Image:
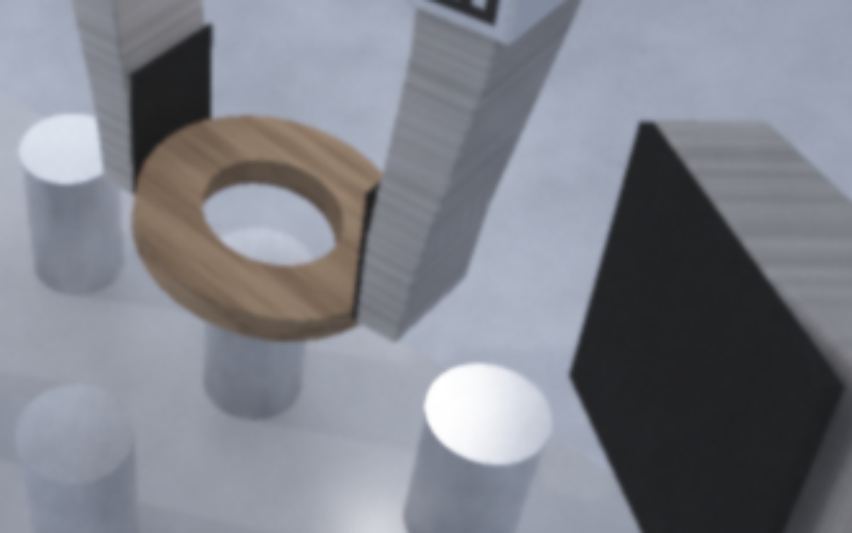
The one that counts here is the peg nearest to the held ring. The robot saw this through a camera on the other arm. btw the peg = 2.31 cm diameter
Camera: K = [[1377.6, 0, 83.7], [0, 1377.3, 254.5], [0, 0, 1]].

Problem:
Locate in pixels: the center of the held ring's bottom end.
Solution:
[265, 234]
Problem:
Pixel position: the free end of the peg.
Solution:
[259, 267]
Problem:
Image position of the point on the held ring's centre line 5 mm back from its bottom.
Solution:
[271, 217]
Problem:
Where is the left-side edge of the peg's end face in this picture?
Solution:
[204, 264]
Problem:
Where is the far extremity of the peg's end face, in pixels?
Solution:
[262, 228]
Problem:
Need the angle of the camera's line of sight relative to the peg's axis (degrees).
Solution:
41°
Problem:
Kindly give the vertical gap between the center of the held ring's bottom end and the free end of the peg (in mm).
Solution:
18.5 mm
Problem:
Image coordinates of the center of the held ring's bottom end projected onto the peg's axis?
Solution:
[263, 207]
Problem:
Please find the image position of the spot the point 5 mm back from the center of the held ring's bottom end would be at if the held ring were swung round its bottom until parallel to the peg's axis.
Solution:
[266, 217]
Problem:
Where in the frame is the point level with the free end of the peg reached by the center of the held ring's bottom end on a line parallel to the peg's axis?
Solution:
[261, 295]
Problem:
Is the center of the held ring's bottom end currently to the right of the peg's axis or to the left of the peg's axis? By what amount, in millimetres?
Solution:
Right, 0.8 mm
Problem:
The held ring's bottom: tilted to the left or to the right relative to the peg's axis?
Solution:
Left
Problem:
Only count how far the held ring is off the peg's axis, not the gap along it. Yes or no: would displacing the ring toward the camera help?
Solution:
No
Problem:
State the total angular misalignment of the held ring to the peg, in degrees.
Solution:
9°
